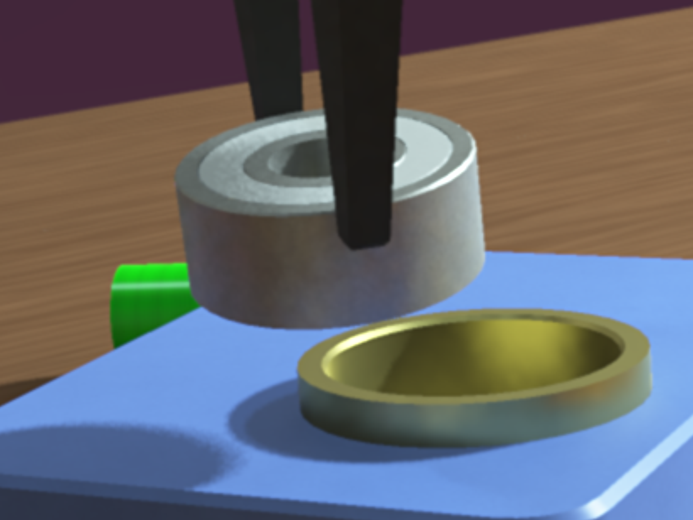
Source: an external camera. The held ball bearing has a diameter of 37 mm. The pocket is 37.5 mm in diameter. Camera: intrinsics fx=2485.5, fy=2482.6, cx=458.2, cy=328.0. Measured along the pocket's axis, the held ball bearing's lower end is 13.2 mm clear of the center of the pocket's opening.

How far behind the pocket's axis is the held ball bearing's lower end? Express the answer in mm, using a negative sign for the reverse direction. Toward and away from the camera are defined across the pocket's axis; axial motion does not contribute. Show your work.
Leading end at [337, 268], pocket at [473, 352]
Gap along the axis ≈ 13.2 mm
Pushed straight in, it lands at [345, 370]
Its miss has a component of 8.0 px toward the viewer
Scale that way ≈ 2.1 px/mm
Offset = 8.0 / 2.1 = 3.8 mm
Final answer: -3.8
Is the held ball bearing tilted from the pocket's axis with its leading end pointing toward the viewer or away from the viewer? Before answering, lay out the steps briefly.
If it were straight, the held ball bearing would be seen about 77° from end-on
It's seen about 67° from end-on
Its tail end leans 77 - 67 = 10° toward the viewer, so its leading end points away from the viewer
Final answer: Away
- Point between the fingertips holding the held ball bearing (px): [321, 200]
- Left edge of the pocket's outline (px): [326, 363]
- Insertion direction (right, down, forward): [0.06, 0.96, 0.26]
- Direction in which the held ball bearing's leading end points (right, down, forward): [0.09, 0.91, 0.41]
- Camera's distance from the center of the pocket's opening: 31.7 cm
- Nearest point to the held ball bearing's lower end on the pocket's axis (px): [466, 252]
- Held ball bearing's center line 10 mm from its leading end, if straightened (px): [331, 189]
